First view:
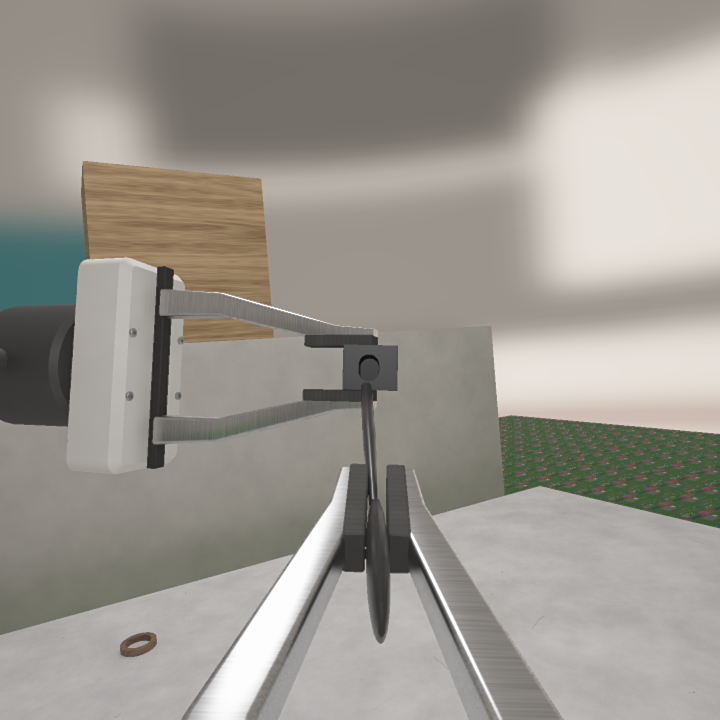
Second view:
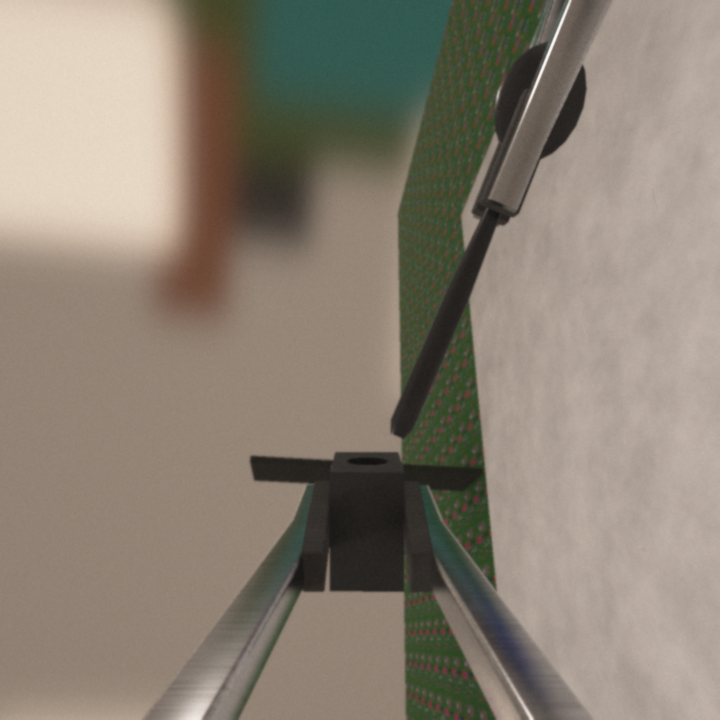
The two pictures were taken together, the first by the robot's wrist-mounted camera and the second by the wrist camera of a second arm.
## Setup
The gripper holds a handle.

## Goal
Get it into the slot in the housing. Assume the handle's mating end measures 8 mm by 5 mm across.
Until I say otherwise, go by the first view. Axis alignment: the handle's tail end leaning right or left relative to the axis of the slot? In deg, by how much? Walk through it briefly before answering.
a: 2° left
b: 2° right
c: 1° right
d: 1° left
Leading end at (365, 386)
50 mm back along its center line: (369, 437)
If it were straight, that would be at (363, 385)
The difference has a component of 5.3 px right
At about 2.64 px/mm, that's 5.3 / 2.64 = 2.0 mm
Its tail end leans asin(2.0 / 50) = 2° that way, so its leading end points left
Answer: b
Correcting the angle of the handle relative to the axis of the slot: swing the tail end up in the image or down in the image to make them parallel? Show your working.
Leading end at (365, 386)
50 mm back along its center line: (369, 437)
If it were straight, that would be at (363, 385)
The difference has a component of 52.2 px down in the image
At about 2.66 px/mm, that's 52.2 / 2.66 = 19.6 mm
Its tail end leans asin(19.6 / 50) = 23° that way, so its leading end points up in the image
Answer: up
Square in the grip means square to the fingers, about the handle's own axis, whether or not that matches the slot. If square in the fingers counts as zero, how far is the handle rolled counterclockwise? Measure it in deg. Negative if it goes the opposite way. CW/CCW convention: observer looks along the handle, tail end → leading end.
0
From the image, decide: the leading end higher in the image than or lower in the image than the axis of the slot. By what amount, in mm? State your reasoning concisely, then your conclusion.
Leading end at (365, 386), slot at (368, 367)
Gap along the axis ≈ 8.4 mm
Pushed straight in, it lands at (366, 387)
Its miss has a component of 19.3 px down in the image
Scale that way ≈ 2.05 px/mm
Offset = 19.3 / 2.05 = 9.4 mm
Answer: lower, 9.4 mm
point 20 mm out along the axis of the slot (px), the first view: (368, 365)
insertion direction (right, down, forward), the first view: [0.01, 0.08, 1.00]
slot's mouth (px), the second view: (367, 461)
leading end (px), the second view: (397, 435)
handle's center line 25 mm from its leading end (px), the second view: (428, 363)
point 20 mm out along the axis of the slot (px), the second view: (367, 399)
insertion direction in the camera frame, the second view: [-0.01, 1.00, 0.02]
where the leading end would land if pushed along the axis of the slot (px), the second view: (397, 462)
